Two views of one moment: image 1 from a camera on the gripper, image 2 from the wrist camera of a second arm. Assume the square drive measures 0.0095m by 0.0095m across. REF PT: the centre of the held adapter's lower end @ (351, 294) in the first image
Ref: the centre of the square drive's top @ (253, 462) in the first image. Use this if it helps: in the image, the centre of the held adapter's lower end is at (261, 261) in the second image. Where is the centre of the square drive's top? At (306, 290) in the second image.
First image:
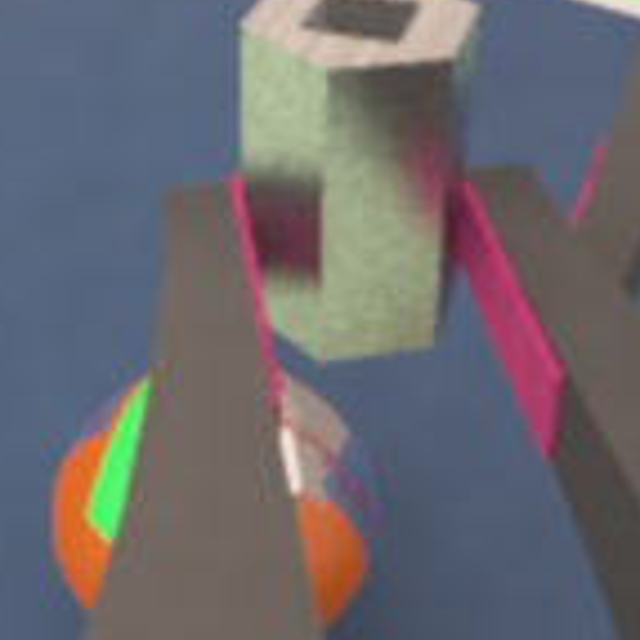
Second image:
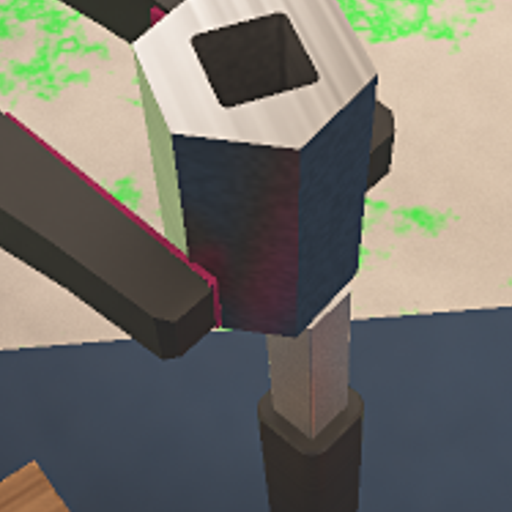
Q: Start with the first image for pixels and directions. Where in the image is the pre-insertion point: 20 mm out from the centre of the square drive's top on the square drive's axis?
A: (256, 322)
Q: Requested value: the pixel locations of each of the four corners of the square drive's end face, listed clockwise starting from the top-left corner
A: (207, 433), (289, 427), (302, 492), (214, 499)
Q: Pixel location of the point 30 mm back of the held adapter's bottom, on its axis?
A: (360, 44)
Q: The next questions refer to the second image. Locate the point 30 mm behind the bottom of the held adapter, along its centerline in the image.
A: (255, 83)
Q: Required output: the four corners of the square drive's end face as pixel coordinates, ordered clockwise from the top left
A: (259, 293), (304, 252), (353, 288), (308, 330)
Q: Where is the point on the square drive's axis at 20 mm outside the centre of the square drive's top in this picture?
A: (303, 201)
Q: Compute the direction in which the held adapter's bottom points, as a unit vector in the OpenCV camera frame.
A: [-0.01, 0.47, 0.88]
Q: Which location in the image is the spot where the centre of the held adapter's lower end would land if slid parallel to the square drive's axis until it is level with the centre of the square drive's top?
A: (270, 348)
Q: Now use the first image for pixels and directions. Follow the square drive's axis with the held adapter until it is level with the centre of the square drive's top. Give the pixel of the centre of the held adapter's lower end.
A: (342, 436)
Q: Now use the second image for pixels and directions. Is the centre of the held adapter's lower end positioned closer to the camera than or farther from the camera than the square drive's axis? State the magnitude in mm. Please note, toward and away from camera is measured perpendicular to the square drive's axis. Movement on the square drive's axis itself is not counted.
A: closer, 9.3 mm
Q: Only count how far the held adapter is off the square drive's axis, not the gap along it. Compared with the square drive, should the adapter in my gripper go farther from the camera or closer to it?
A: It should go farther from the camera.
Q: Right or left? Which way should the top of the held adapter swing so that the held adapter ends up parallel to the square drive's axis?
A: left
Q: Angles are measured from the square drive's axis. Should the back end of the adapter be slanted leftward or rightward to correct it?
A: It should be slanted leftward.
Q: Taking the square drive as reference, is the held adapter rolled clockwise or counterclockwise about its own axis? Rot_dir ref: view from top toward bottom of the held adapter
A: clockwise
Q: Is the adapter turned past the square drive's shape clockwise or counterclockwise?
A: clockwise
